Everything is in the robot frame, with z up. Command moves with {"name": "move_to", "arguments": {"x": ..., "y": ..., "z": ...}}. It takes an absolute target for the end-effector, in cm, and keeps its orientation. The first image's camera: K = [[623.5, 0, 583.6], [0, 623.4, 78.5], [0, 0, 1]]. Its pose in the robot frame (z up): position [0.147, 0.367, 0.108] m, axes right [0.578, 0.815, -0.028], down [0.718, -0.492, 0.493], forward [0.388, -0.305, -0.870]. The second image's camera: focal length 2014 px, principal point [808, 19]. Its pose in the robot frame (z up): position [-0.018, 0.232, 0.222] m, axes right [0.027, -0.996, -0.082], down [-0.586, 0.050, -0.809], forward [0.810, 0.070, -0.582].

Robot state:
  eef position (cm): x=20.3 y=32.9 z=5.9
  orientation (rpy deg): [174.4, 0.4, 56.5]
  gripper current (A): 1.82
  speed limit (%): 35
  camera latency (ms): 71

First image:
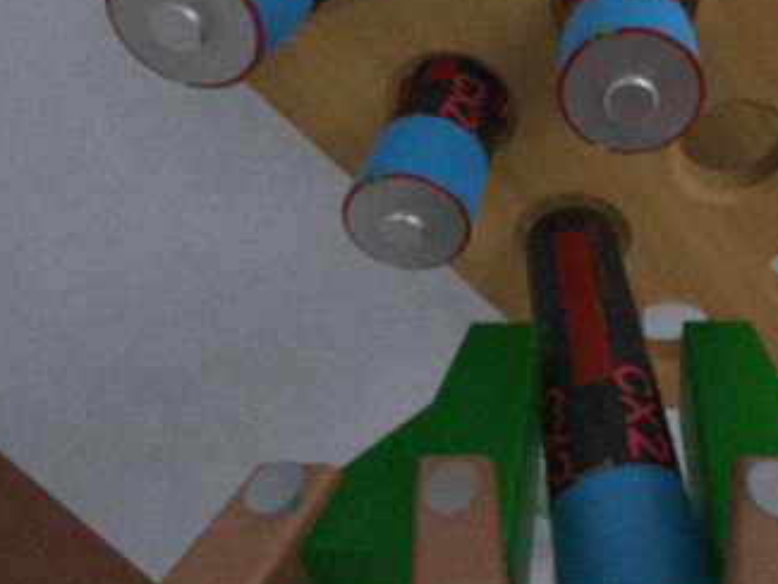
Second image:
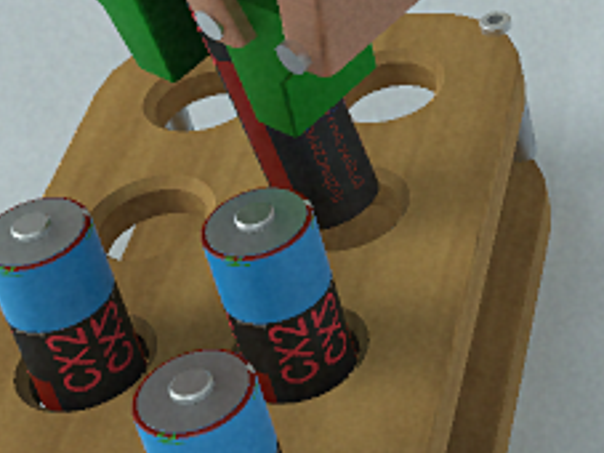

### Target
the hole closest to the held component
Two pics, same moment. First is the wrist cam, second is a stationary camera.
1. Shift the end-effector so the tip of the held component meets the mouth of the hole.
{"name": "move_to", "arguments": {"x": 20.5, "y": 32.8, "z": 5.7}}
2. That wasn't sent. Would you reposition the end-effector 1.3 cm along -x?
{"name": "move_to", "arguments": {"x": 19.0, "y": 32.9, "z": 5.9}}
